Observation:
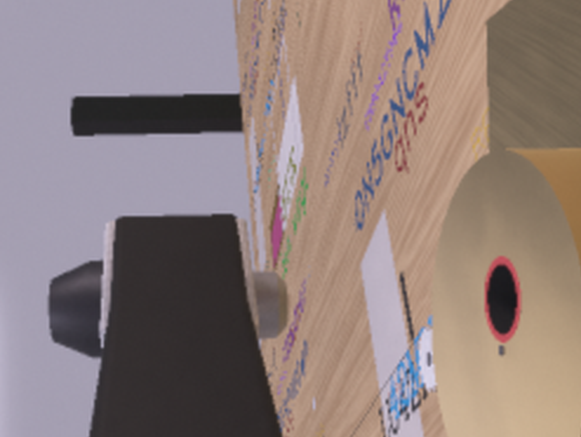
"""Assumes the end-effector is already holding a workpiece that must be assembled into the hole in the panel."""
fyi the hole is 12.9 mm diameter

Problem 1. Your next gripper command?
It's lined up and straight, so push it straight in.
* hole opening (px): [501, 299]
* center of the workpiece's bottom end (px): [284, 304]
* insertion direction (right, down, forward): [1.00, -0.02, 0.01]
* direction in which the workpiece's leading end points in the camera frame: [1.00, -0.03, 0.01]
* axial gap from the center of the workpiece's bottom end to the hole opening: 0.039 m
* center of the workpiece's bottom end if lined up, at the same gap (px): [284, 304]
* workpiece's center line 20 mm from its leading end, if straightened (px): [174, 307]
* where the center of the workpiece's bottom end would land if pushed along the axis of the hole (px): [501, 299]
